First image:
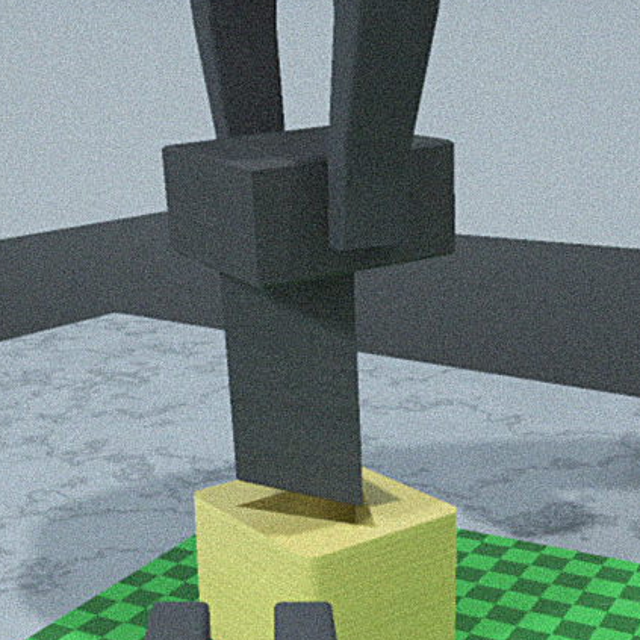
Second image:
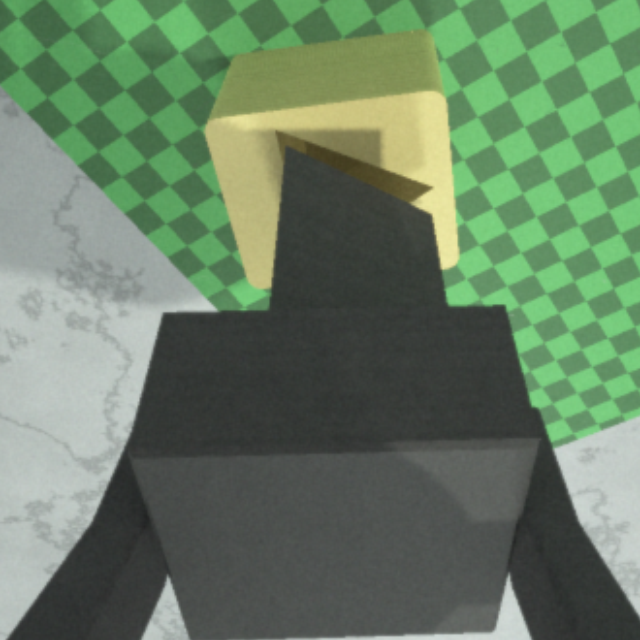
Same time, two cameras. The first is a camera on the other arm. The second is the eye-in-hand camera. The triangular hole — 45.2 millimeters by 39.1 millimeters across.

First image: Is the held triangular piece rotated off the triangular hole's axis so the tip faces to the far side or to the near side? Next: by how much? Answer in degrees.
far side, 3 degrees

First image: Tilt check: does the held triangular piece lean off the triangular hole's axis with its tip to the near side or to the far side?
far side

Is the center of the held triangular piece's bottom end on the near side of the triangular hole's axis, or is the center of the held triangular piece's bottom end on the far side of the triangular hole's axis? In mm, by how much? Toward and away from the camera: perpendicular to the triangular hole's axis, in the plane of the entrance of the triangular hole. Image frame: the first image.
near side, 0.3 mm

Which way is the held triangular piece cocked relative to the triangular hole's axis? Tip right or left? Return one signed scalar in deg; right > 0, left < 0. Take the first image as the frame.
2

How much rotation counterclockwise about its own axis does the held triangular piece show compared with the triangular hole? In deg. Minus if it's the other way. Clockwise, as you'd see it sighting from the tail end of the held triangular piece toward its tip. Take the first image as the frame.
-8

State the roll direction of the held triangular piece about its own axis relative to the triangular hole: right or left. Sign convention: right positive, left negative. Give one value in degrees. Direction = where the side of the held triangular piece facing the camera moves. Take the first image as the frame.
-8
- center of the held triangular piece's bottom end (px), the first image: (320, 478)
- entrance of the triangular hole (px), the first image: (321, 501)
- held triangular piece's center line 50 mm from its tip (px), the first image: (311, 315)
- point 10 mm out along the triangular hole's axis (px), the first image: (321, 469)
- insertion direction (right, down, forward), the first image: [0.03, 0.96, 0.28]
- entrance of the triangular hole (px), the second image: (339, 198)
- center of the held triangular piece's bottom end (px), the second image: (338, 214)
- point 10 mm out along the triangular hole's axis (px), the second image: (337, 218)
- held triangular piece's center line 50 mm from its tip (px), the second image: (339, 349)
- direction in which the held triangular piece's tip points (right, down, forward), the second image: [-0.03, -0.64, 0.77]
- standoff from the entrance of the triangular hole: 7.1 mm
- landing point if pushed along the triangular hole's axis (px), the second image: (339, 200)
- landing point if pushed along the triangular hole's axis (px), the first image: (320, 501)

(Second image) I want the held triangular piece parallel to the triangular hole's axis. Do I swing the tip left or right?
right

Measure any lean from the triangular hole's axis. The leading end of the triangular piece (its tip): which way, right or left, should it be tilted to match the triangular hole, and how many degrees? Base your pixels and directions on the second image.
Right, 2°
